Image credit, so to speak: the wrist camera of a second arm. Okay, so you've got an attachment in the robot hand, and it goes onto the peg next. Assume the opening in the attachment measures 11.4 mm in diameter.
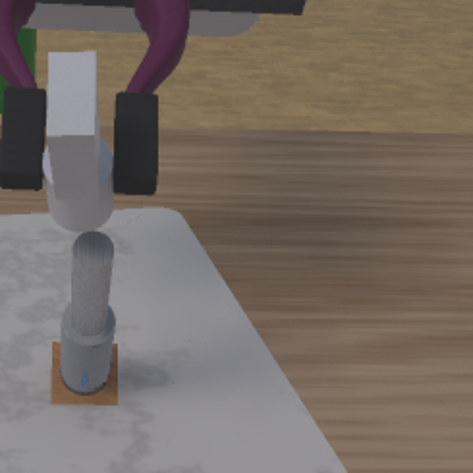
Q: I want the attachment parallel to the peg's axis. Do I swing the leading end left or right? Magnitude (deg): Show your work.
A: Leading end at [81, 203]
30 mm back along its center line: [75, 133]
If it were straight, that would be at [84, 127]
The difference has a component of 9.2 px left
At about 4.73 px/mm, that's 9.2 / 4.73 = 1.9 mm
Its tail end leans asin(1.9 / 30) = 4° that way, so its leading end points right
Answer: 4° left
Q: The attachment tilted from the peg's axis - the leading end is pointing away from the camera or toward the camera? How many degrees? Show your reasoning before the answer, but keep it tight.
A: If it were straight, the attachment would be seen about 32° from end-on
It's seen about 29° from end-on
Its tail end leans 32 - 29 = 3° toward the camera, so its leading end points away from the camera
Answer: 3° away
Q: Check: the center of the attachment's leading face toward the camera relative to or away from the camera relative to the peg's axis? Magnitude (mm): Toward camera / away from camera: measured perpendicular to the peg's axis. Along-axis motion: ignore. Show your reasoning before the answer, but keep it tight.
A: Leading end at [81, 203], peg at [93, 249]
Gap along the axis ≈ 13.8 mm
Pushed straight on, it lands at [80, 232]
Its miss has a component of 15.7 px away from the camera
Scale that way ≈ 3.48 px/mm
Offset = 15.7 / 3.48 = 4.5 mm
Answer: 4.5 mm away
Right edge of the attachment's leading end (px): [114, 204]
